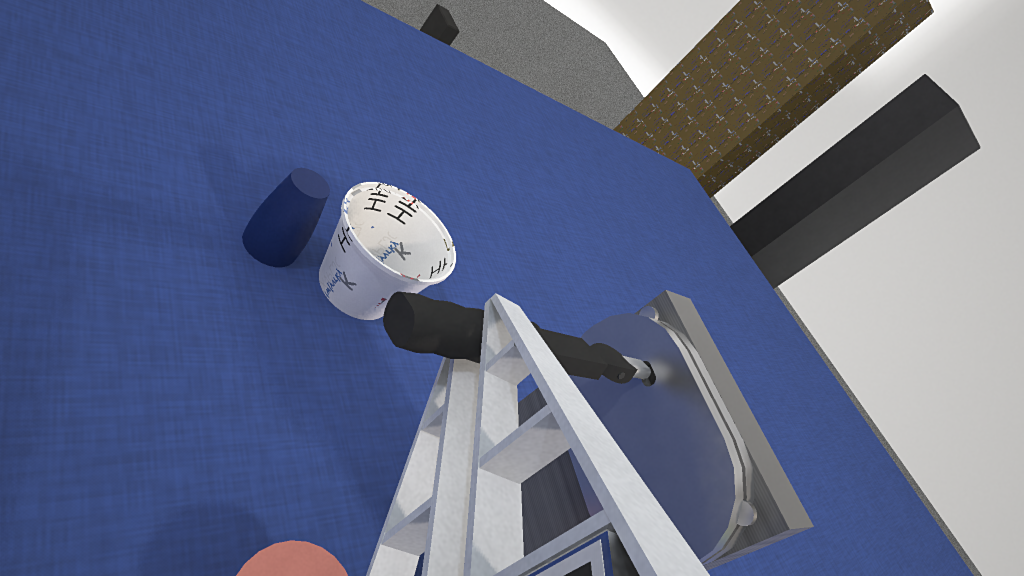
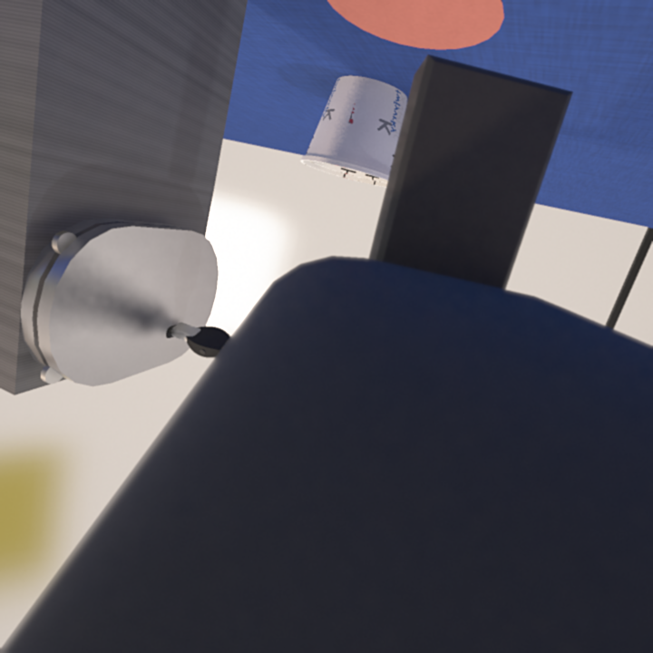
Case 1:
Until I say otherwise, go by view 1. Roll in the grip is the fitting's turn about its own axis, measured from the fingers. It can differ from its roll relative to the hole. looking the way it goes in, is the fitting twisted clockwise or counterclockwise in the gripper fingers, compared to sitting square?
counterclockwise
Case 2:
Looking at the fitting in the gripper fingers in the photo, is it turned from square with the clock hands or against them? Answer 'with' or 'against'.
against
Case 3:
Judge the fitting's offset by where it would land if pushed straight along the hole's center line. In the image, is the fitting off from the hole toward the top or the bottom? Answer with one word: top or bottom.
top
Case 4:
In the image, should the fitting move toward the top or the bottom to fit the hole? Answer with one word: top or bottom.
bottom
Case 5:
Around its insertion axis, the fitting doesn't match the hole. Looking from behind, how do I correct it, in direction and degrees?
Clockwise by 22°
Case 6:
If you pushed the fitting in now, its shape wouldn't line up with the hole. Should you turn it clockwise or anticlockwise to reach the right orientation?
Turn it clockwise.
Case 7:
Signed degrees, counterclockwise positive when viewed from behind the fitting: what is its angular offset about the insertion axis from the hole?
+22
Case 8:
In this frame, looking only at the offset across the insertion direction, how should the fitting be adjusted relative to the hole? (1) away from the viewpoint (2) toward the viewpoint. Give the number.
2
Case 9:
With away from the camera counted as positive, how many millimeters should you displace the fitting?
-1 mm
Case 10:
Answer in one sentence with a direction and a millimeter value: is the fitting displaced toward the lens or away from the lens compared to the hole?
It is displaced 1 mm away from the lens.
